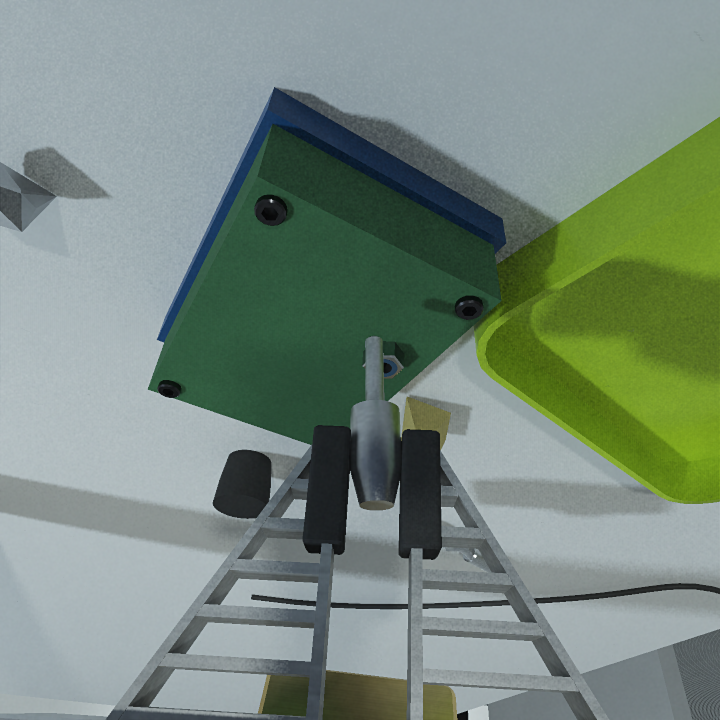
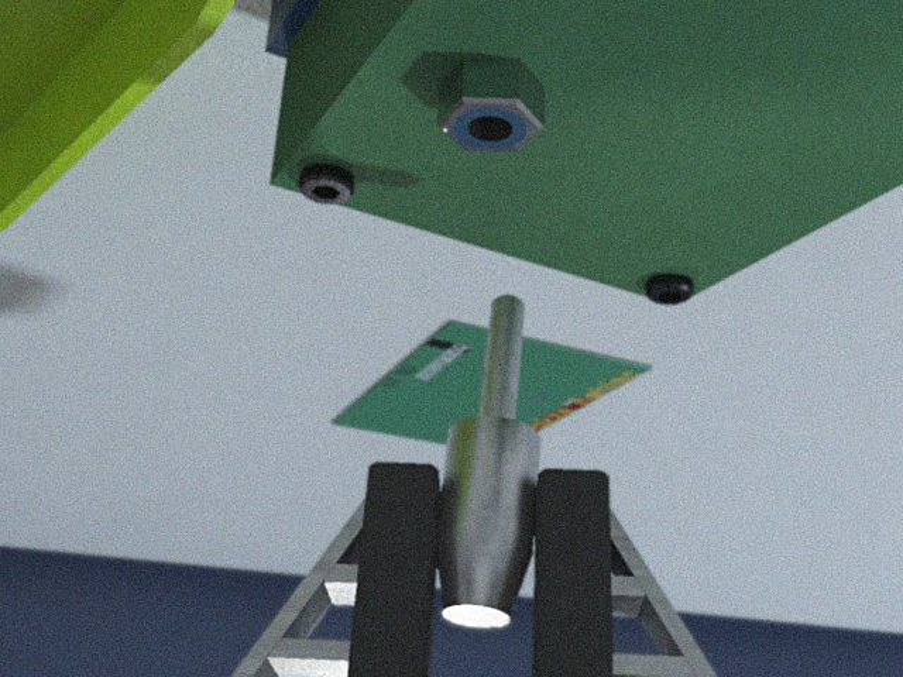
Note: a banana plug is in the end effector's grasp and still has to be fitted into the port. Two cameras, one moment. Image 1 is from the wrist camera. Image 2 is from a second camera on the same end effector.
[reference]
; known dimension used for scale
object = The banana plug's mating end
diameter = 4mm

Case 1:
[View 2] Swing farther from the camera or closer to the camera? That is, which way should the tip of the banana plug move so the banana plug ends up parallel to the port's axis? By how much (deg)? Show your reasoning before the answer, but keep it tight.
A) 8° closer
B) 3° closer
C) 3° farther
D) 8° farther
If it were straight, the banana plug would be seen about 65° from end-on
It's seen about 57° from end-on
Its tail end leans 65 - 57 = 8° closer to the camera, so its tip points farther from the camera
So: A

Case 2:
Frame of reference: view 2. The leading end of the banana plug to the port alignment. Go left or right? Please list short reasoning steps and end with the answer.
Tip at (508, 300), port at (490, 128)
Gap along the axis ≈ 9.3 mm
Pushed straight in, it lands at (511, 231)
Its miss has a component of 24.8 px right
Scale that way ≈ 8.89 px/mm
Offset = 24.8 / 8.89 = 2.8 mm
So: Left

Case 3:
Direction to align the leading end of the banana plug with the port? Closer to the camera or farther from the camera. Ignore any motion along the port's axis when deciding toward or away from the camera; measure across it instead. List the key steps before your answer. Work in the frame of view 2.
View 2: tip at (508, 300), port at (490, 128)
View 1: tip at (374, 339), port at (383, 368)
Let g be the gap along the axis, d the offset away from view 2's camera, and s the offset to the right in view 2
s ≈ 2.8 mm
In view 2 it looks 19.9 mm out along the axis: 0.83 g + 0.55 d - 0.01 s = 19.9
In view 1 it looks -6.5 mm out along the axis: 0.78 g - 0.62 d - 0.01 s = -6.5
Solving: g = 9.3 mm, d = 22.2 mm
So: Closer

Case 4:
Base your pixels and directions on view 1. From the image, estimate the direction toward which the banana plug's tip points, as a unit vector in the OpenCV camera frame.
[0.00, -0.86, 0.52]

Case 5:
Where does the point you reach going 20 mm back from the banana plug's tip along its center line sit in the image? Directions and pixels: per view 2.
(493, 453)

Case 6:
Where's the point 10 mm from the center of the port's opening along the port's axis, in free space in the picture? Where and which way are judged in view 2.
(486, 213)

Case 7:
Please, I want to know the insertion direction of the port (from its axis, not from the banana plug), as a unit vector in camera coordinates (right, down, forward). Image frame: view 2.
[0.05, -0.92, 0.39]

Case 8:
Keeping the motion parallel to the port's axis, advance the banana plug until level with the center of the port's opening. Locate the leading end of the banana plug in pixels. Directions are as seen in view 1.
(375, 309)

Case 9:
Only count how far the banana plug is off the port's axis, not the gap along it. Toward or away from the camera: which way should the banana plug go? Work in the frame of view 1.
Away from the camera
